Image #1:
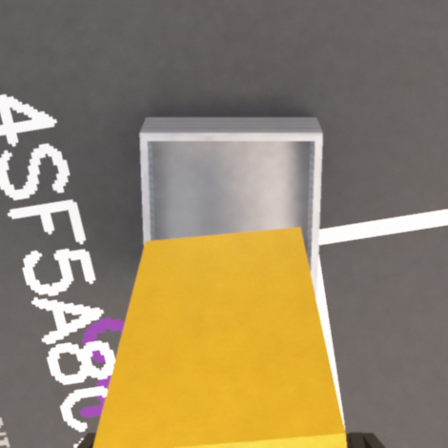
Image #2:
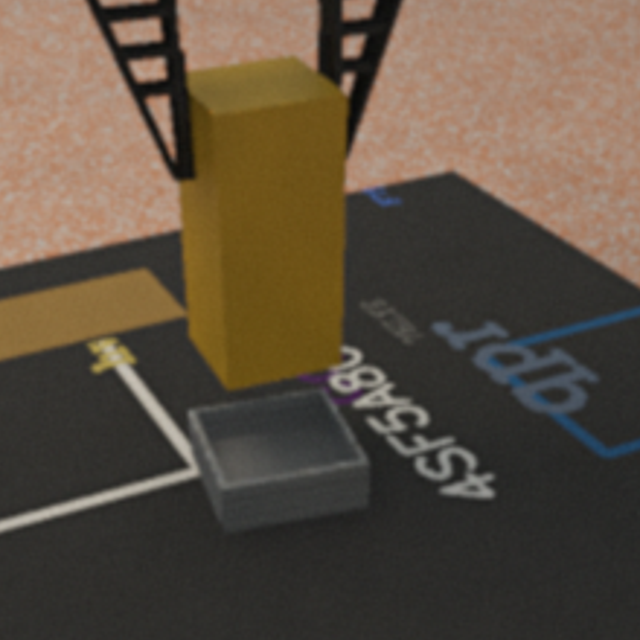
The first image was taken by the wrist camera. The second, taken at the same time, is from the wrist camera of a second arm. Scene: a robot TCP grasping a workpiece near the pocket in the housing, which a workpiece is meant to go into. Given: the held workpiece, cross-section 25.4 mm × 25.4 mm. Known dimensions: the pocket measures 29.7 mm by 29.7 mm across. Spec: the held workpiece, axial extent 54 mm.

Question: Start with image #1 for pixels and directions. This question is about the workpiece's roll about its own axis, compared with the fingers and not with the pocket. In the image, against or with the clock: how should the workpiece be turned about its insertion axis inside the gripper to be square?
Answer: with the clock
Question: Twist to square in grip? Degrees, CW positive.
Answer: +6°
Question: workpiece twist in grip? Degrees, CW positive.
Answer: -6°
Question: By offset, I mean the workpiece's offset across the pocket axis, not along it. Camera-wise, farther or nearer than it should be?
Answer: Farther
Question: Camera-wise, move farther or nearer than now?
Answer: Nearer
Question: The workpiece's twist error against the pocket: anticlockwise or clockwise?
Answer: The twist error is anticlockwise.
